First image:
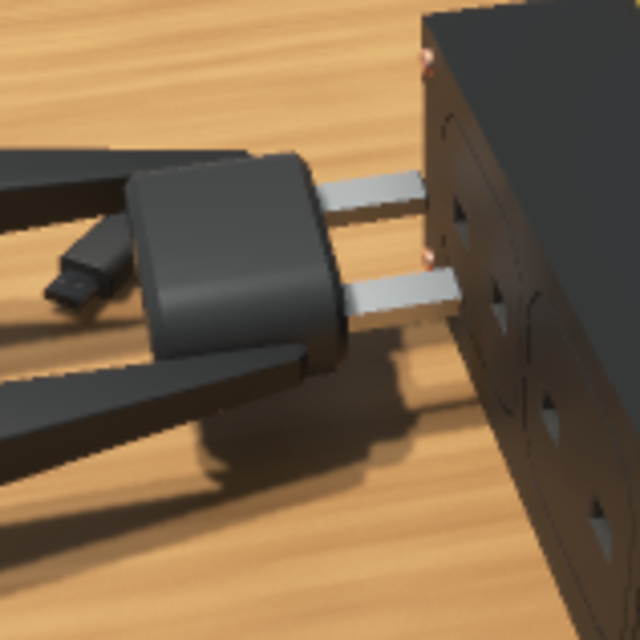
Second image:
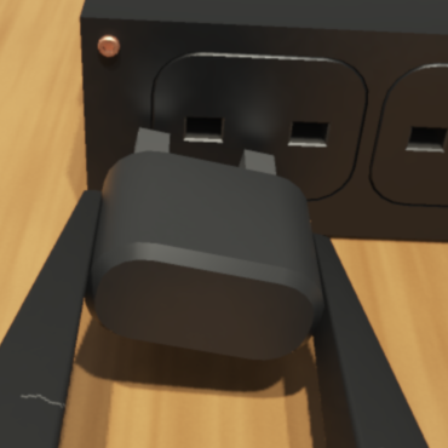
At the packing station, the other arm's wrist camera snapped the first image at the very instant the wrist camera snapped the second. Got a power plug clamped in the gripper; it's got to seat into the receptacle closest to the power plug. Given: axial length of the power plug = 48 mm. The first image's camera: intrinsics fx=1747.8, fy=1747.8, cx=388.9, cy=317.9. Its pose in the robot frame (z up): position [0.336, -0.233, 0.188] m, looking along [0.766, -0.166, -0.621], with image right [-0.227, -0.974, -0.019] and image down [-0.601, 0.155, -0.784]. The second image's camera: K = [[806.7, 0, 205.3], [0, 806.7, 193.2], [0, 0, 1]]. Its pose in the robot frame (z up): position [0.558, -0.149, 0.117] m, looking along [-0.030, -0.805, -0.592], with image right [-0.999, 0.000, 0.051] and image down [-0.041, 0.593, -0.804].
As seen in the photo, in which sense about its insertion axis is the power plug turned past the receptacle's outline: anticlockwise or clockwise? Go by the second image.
clockwise
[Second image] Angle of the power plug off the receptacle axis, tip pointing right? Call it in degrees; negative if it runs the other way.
0
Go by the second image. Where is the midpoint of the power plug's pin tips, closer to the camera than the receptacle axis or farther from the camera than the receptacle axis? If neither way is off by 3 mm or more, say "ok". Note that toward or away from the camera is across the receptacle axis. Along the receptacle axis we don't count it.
ok
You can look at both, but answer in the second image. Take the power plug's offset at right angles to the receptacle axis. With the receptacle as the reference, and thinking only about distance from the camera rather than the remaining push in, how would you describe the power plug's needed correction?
Closer to the camera
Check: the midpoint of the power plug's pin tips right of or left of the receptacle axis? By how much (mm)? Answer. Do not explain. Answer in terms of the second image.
left, 10.8 mm
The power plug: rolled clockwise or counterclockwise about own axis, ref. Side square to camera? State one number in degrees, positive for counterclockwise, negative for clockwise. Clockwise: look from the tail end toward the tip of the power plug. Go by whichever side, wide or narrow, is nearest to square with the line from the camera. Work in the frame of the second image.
-14
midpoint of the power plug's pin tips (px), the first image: (441, 239)
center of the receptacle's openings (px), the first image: (479, 262)
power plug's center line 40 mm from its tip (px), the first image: (189, 278)
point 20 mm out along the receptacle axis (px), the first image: (351, 282)
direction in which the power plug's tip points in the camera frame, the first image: [0.97, -0.16, 0.17]
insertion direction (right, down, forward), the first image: [0.97, -0.16, 0.17]
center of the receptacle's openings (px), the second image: (256, 131)
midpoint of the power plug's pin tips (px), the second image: (205, 148)
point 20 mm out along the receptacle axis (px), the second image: (262, 188)
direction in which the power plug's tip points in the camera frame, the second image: [0.00, -0.59, 0.81]
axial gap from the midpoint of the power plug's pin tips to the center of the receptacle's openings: 3.3 mm
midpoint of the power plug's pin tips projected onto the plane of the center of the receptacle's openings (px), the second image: (205, 139)
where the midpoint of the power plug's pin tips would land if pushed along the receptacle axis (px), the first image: (461, 236)
